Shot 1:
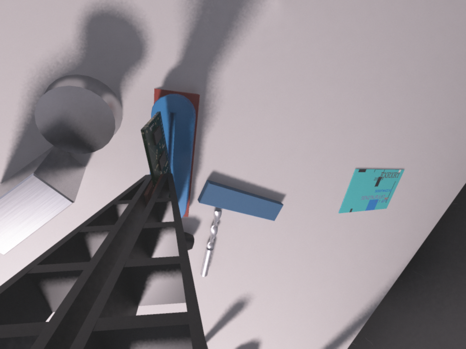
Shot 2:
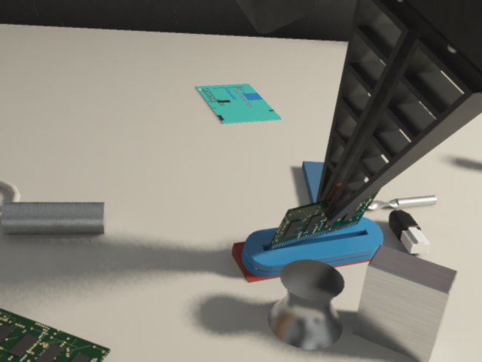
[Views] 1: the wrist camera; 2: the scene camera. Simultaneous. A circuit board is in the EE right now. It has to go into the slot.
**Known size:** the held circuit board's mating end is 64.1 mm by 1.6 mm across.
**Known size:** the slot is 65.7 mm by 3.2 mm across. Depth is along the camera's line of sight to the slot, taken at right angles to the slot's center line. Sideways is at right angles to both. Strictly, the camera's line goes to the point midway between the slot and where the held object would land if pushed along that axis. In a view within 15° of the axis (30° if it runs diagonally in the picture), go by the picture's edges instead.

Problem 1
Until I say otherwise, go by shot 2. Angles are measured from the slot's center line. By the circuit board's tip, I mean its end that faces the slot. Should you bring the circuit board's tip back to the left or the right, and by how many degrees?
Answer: The right, 5°
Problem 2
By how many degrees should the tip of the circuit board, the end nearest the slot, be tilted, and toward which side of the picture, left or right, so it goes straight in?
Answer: 5° to the right
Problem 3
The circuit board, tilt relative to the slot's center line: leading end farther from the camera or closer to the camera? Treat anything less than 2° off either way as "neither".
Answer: closer
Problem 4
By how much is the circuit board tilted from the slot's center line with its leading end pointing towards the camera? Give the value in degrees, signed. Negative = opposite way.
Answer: 4
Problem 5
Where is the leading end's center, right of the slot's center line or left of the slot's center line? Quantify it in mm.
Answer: 2.0 mm left
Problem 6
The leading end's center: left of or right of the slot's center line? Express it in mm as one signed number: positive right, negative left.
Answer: -2.0
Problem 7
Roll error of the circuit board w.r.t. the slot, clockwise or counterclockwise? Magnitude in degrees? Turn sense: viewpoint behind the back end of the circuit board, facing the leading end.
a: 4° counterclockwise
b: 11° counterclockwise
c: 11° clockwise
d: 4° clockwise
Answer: b
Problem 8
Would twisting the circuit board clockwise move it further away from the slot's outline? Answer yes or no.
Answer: No
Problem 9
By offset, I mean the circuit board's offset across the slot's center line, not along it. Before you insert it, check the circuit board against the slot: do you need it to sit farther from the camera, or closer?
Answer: Farther
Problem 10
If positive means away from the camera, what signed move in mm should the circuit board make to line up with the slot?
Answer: +1.8 mm
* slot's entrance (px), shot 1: (169, 165)
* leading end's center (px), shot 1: (168, 163)
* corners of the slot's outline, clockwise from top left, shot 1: (169, 112), (175, 113), (169, 210), (164, 209)
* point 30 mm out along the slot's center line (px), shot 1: (159, 185)
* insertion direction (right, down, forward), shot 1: [-0.07, -0.38, 0.92]
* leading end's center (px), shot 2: (314, 235)
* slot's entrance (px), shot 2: (316, 239)
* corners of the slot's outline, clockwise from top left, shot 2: (262, 245), (365, 229), (367, 233), (264, 250)
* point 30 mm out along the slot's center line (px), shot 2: (331, 206)
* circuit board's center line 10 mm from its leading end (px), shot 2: (321, 224)
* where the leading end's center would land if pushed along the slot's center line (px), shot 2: (312, 240)
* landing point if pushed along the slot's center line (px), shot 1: (169, 161)
